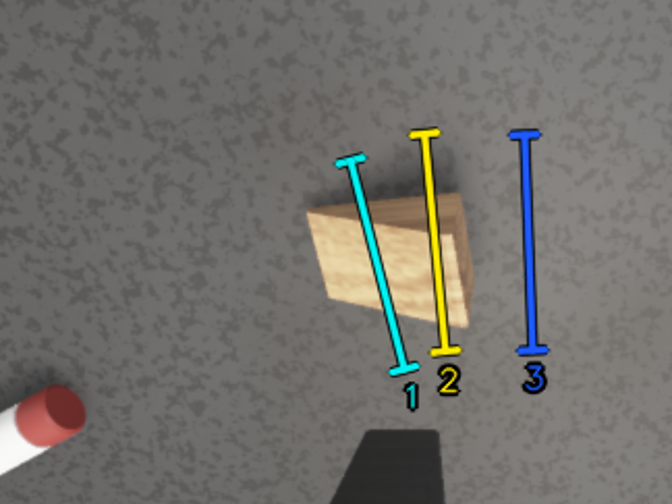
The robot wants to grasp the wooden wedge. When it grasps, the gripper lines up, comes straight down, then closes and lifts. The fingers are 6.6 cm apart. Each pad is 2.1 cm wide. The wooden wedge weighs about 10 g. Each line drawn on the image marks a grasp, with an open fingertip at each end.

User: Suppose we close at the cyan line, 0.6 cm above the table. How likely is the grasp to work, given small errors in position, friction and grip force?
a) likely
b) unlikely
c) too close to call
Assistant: a
